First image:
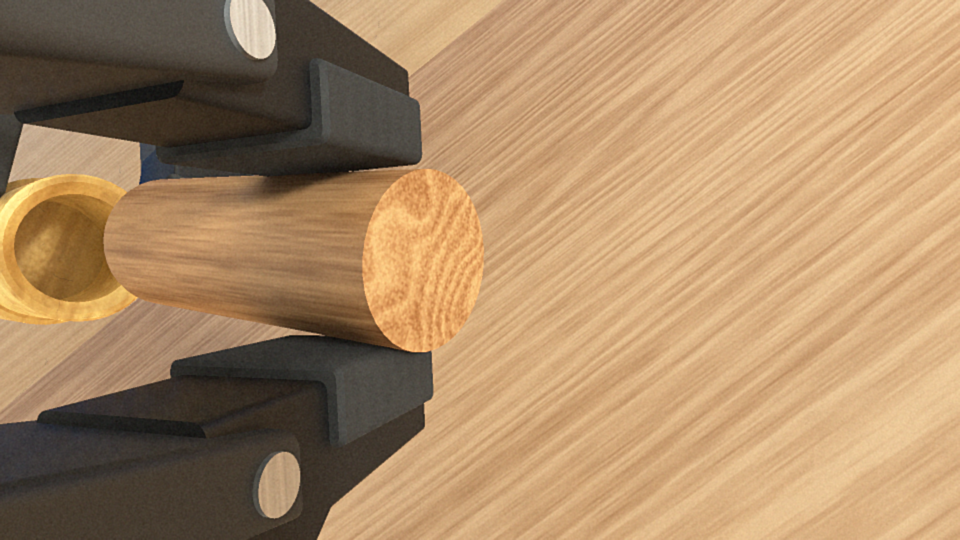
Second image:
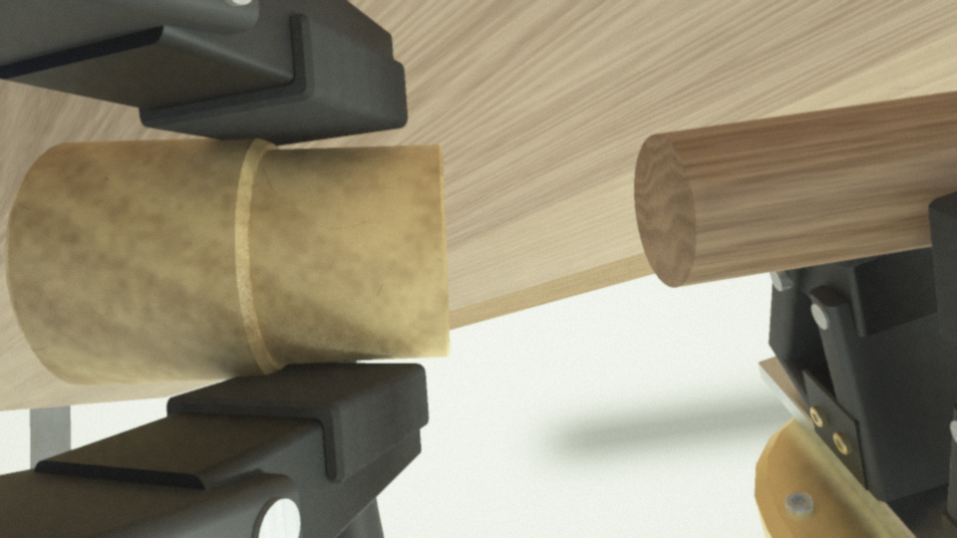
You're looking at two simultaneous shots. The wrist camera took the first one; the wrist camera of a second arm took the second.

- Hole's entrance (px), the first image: [82, 247]
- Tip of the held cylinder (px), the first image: [169, 242]
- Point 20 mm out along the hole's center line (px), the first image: [124, 243]
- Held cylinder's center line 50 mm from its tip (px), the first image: [414, 260]
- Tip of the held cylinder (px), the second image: [661, 212]
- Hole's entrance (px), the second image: [446, 251]
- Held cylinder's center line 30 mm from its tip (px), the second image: [892, 176]
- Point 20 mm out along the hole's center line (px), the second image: [608, 245]
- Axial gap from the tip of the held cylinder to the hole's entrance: 26.4 mm
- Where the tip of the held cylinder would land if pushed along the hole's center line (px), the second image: [445, 219]
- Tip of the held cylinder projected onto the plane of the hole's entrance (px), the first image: [107, 248]
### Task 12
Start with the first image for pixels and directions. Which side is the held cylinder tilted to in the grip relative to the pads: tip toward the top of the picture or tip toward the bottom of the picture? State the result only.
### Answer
Up
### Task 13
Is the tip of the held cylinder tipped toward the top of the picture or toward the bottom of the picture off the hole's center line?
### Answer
Up
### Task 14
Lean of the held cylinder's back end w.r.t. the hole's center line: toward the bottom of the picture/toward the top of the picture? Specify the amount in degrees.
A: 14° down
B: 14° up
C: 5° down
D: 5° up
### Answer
C
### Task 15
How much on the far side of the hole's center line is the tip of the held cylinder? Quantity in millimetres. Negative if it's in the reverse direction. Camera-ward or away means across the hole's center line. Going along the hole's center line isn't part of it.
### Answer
4.0
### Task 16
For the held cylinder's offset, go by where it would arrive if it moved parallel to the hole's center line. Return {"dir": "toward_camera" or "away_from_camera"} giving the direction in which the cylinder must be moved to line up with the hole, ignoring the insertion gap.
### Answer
{"dir": "toward_camera"}
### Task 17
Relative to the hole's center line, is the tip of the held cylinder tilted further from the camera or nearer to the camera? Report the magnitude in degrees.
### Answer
Nearer, 5°
